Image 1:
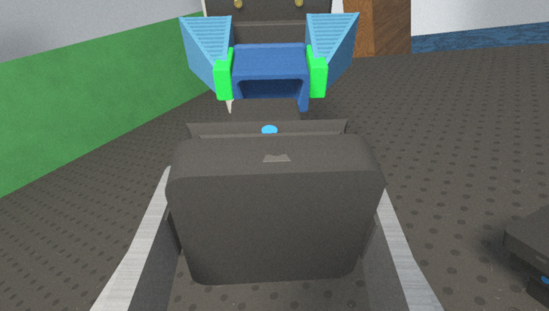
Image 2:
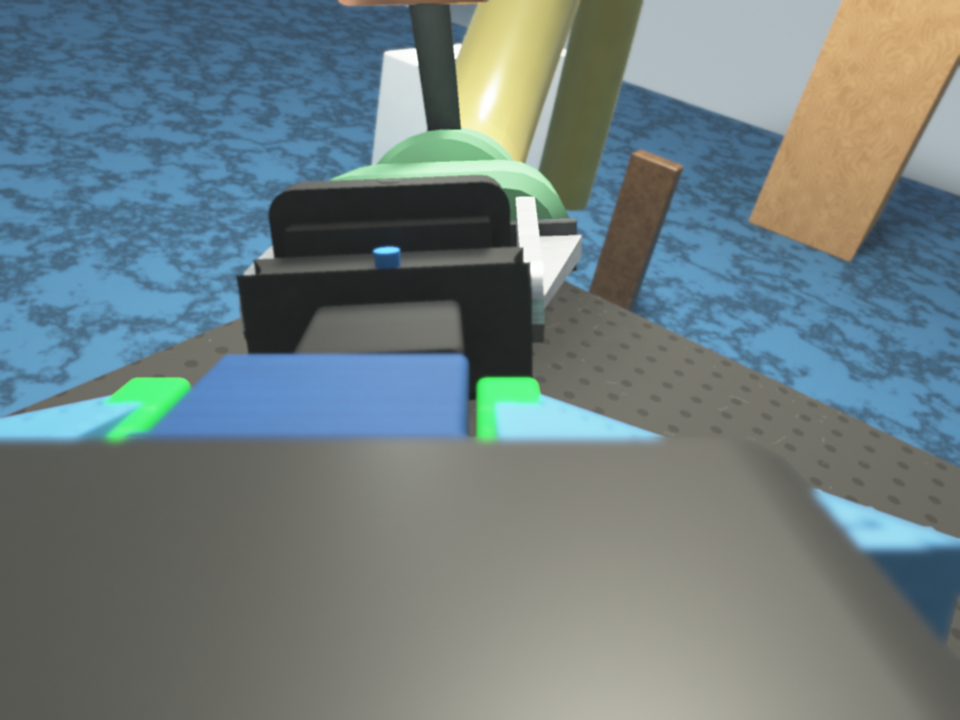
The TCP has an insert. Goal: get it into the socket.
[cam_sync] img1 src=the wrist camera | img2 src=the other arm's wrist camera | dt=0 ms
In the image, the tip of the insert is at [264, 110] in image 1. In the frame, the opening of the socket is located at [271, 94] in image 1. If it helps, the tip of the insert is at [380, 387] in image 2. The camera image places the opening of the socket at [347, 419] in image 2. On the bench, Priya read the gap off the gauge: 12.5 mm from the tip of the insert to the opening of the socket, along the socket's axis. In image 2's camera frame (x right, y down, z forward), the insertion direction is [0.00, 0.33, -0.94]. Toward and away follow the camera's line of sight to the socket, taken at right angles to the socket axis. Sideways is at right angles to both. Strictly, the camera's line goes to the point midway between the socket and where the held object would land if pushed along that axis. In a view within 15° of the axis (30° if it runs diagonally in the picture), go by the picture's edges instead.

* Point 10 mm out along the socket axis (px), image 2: [358, 393]
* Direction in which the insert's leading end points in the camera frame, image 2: [0.05, 0.35, -0.94]
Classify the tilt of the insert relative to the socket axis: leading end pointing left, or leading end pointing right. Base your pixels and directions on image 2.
Right
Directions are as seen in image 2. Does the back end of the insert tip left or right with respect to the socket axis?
Left
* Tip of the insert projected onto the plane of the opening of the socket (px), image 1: [264, 94]
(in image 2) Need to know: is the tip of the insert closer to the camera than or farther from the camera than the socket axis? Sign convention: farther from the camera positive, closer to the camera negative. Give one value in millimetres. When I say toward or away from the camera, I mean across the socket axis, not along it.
-1.2
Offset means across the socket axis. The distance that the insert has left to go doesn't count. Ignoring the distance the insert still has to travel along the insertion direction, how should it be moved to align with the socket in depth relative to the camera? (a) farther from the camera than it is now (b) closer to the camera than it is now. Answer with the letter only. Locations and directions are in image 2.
a
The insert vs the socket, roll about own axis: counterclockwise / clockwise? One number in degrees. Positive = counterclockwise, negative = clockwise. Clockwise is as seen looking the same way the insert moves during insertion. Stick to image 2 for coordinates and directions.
-2
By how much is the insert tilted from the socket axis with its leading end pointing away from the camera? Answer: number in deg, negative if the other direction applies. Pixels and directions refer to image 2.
0
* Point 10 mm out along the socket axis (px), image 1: [271, 107]
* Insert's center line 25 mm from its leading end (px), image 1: [267, 148]
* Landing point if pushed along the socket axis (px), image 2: [368, 418]
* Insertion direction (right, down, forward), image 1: [-0.02, -0.68, 0.73]
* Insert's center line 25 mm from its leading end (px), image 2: [389, 336]
